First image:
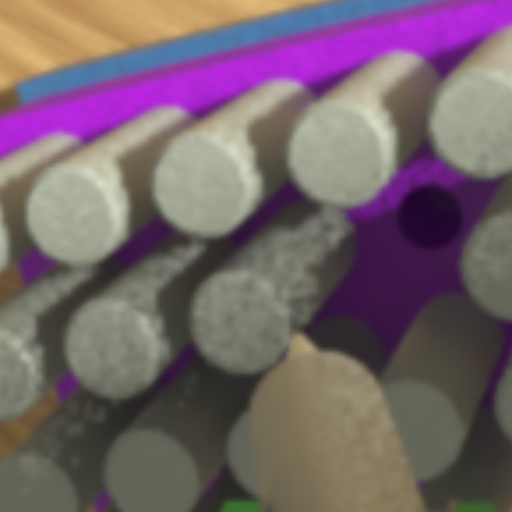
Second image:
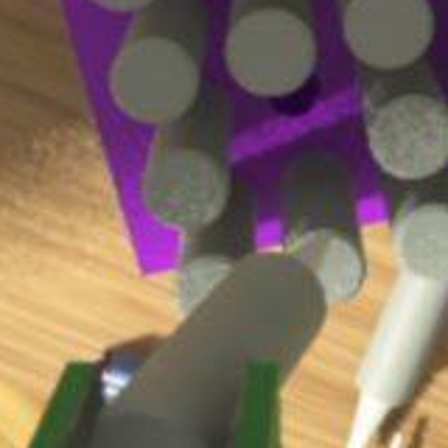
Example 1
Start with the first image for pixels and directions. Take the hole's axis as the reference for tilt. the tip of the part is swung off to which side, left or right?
left
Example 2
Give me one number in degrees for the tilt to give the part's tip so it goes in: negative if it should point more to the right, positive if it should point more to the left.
-18.3°
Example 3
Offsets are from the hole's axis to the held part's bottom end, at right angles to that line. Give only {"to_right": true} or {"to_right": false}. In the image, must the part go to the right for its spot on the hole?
{"to_right": true}
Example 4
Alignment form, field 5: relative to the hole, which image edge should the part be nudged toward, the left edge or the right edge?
Right edge
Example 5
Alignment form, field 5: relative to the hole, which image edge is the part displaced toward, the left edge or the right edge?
Left edge
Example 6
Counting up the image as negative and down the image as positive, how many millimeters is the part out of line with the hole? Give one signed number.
-2.1 mm
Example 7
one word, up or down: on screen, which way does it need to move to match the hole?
down
